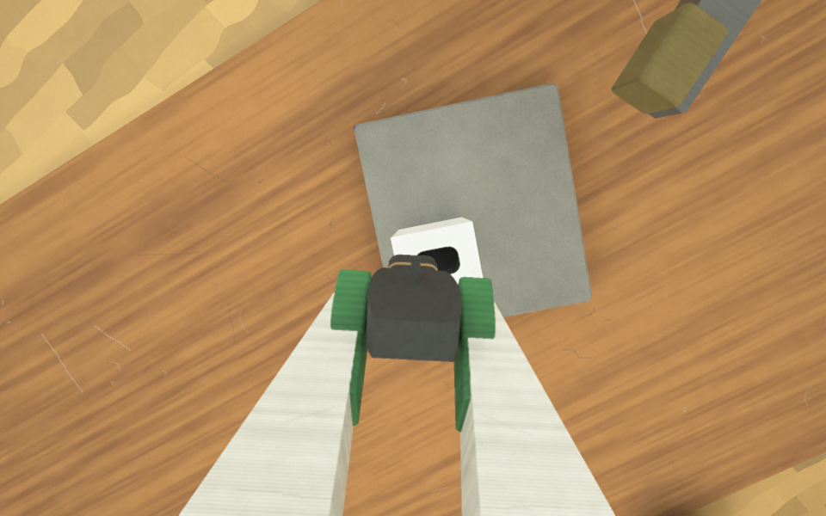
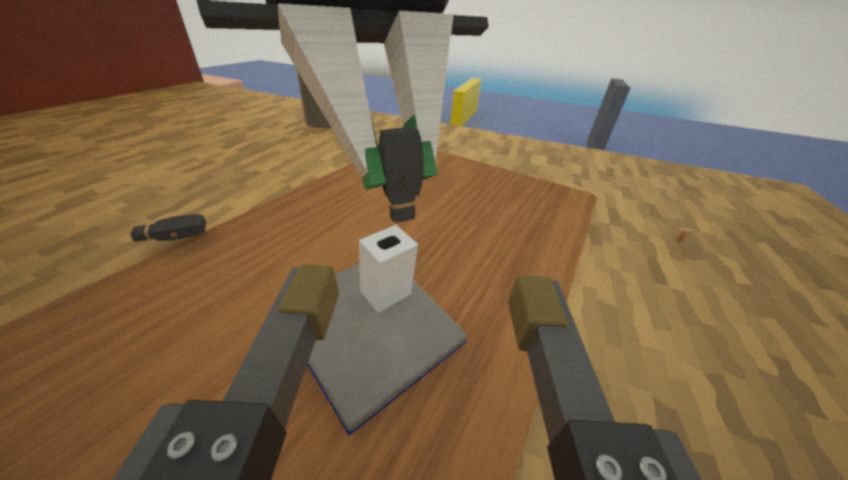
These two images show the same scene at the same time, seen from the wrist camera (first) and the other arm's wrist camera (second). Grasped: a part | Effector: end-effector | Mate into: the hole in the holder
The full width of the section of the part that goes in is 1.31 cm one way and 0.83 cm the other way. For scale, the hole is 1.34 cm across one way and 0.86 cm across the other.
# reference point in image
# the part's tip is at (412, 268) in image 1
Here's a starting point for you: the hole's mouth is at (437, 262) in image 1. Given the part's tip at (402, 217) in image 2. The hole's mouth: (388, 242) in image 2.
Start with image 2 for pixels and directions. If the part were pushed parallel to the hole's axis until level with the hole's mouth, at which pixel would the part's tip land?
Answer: (400, 239)

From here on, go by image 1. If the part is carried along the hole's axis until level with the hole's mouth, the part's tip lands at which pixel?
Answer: (413, 262)

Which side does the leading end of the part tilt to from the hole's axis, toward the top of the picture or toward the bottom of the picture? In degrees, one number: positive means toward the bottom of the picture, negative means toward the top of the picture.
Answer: -9.1

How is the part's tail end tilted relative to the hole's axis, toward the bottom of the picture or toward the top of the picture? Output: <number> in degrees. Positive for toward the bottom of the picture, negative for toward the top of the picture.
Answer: 9.1

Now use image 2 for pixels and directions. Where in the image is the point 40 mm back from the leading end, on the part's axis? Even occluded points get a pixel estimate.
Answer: (400, 140)

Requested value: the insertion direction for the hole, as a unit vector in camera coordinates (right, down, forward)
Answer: [-0.12, 0.75, 0.65]

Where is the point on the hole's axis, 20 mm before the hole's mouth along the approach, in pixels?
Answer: (390, 213)

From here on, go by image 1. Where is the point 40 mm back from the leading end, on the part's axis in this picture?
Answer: (413, 330)

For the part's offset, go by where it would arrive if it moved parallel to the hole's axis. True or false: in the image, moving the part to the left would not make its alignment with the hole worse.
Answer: False

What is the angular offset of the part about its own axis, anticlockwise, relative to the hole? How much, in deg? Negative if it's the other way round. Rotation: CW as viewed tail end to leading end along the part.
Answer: -14.9

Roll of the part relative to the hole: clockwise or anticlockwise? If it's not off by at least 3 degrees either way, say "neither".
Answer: clockwise

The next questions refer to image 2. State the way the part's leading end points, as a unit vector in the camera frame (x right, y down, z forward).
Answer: [-0.01, 0.83, 0.56]

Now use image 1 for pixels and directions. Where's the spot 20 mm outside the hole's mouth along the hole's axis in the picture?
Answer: (439, 271)

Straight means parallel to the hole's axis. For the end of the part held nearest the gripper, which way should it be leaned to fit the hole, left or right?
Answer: left

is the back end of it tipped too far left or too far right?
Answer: right

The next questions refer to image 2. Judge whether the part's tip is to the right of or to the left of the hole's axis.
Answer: right
